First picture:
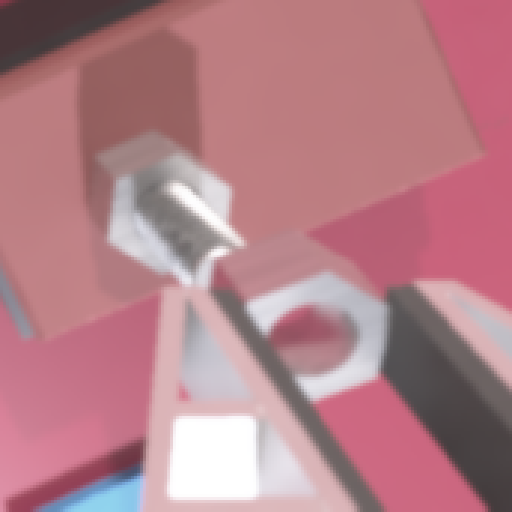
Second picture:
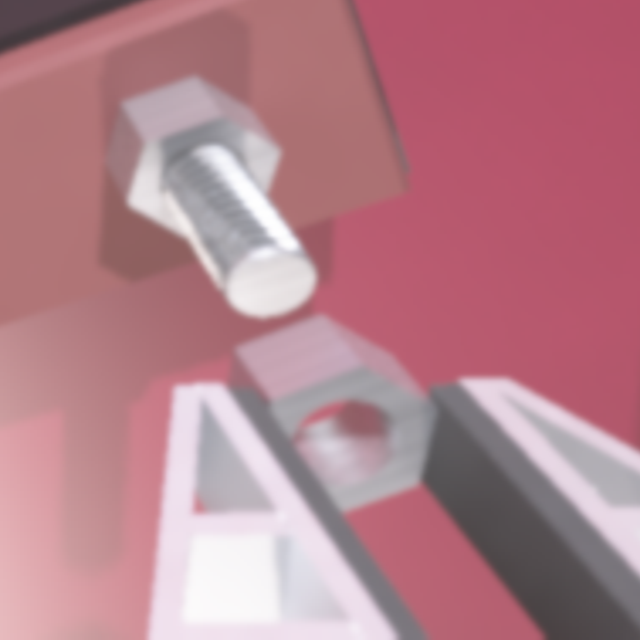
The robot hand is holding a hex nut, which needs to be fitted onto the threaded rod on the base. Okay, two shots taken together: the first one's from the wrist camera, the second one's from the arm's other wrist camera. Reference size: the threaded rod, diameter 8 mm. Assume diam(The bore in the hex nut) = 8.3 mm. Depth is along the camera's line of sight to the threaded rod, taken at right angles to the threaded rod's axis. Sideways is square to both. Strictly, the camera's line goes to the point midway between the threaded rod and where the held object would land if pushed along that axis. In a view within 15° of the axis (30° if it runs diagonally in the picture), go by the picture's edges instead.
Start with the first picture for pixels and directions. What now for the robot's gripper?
Swing the hex nut's back end 6° right and 6° toward the camera, pivoting on its leading end. Shift the hex nut 2.7 mm left and 2.8 mm away from the camera. Then push it straight on.
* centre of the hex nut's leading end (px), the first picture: (274, 290)
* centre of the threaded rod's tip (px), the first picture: (231, 283)
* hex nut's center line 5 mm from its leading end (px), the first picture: (302, 326)
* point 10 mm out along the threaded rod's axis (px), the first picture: (282, 340)
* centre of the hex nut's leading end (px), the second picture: (302, 386)
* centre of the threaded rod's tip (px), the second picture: (271, 284)
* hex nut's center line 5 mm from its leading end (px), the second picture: (333, 427)
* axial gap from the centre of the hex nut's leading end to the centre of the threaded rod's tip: 7.9 mm
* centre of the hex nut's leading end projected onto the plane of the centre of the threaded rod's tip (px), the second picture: (261, 317)
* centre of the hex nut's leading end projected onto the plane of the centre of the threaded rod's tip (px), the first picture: (235, 248)

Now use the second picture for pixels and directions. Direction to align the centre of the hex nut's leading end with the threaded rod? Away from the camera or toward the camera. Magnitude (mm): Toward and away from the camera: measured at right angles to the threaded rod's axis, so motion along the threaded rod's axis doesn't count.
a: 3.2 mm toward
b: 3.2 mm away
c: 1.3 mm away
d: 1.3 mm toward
a

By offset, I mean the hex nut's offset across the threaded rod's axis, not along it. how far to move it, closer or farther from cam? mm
closer, 3.2 mm

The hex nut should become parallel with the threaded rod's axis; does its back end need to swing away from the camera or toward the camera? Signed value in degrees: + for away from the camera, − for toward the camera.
7

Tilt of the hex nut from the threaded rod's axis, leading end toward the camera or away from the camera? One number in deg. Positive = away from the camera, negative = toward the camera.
7

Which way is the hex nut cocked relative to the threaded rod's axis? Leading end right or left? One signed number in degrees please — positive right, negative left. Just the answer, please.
-5
